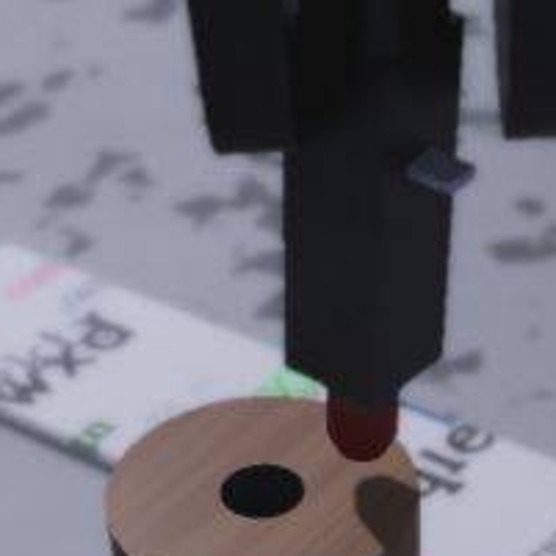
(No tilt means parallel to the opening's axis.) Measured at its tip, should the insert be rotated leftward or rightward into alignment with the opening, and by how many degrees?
Rightward, 3.0°

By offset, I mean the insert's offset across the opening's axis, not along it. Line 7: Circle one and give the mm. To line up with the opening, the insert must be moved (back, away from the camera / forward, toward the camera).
Forward, toward the camera, 1.4 mm

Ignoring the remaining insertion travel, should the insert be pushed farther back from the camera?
No.

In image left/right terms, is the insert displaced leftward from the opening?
No
